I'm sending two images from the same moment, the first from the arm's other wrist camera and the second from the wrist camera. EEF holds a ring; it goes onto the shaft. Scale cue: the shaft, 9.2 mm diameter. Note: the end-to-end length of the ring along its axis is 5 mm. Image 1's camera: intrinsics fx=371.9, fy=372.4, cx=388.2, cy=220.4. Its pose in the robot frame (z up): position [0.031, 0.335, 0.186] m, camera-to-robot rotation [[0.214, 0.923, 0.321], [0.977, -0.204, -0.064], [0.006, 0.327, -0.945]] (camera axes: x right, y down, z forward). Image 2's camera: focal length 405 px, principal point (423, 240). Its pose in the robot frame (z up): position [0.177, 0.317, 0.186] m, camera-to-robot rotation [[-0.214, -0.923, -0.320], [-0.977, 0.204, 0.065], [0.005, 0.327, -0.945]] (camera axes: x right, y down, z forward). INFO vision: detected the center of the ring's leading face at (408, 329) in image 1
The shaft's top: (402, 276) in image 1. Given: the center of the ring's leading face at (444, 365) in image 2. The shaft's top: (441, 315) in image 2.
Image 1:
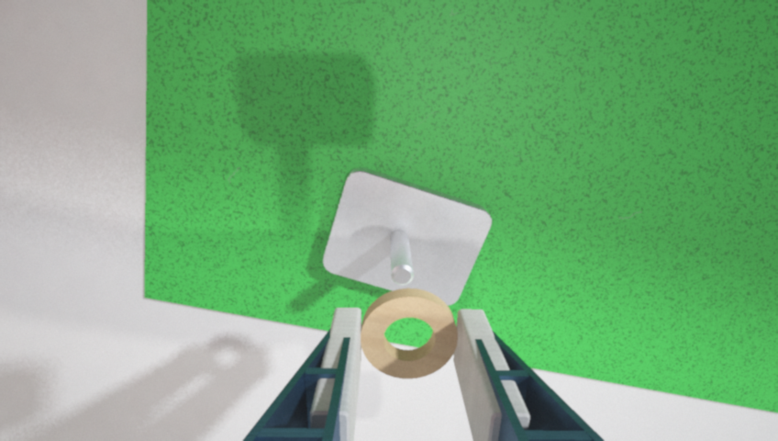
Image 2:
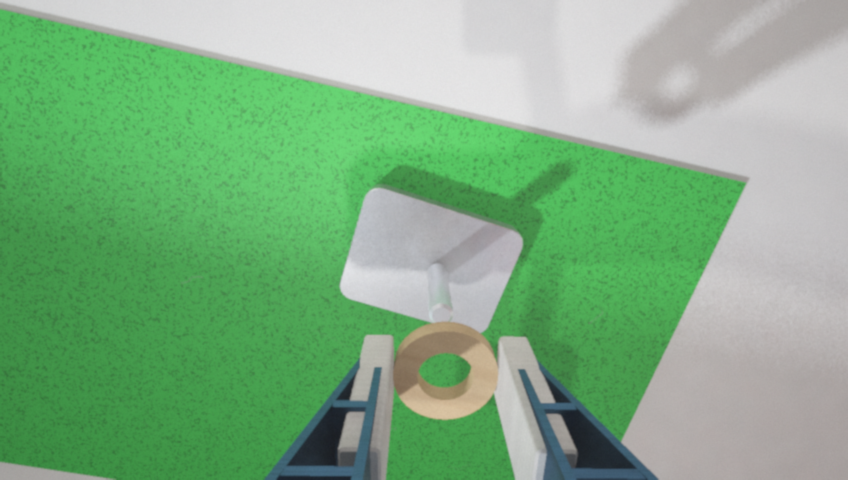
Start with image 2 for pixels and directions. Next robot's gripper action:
It's lined up and straight, so guide it straight on.
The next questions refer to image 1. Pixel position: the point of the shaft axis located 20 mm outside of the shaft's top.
(404, 302)
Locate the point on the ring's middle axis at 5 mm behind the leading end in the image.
(409, 338)
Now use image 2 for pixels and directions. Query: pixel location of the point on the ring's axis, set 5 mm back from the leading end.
(445, 376)
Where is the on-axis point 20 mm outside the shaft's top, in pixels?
(444, 346)
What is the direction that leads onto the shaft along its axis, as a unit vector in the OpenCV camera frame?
[-0.01, -0.33, 0.95]
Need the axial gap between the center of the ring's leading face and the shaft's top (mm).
33 mm
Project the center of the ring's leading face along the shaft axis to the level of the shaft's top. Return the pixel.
(439, 311)
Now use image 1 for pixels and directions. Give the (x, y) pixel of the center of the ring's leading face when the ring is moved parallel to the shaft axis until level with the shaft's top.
(403, 280)
